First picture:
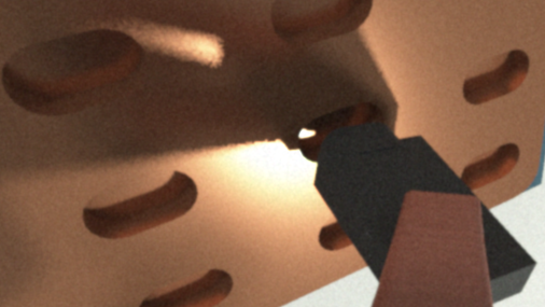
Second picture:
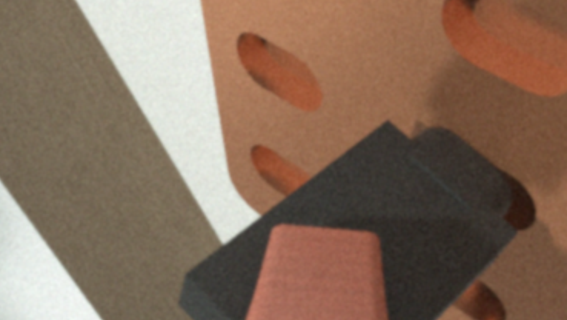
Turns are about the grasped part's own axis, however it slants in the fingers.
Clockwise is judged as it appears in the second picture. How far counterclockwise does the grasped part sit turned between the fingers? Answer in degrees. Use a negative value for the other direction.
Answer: -15
